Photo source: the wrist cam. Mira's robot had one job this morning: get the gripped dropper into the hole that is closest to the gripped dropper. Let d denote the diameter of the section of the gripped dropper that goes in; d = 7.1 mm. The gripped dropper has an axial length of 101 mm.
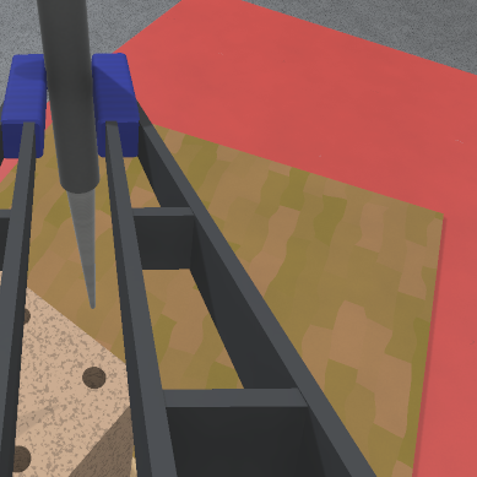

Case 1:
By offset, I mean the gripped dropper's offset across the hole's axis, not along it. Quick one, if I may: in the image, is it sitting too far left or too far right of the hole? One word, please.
left
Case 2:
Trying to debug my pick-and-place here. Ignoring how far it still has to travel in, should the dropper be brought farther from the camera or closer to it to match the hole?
Farther
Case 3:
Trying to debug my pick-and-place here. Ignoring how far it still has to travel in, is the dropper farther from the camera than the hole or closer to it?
Closer
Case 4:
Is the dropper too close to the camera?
Yes.
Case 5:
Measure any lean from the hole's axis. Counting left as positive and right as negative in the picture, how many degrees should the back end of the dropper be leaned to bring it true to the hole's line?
-4°
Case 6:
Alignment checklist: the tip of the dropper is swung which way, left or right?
right
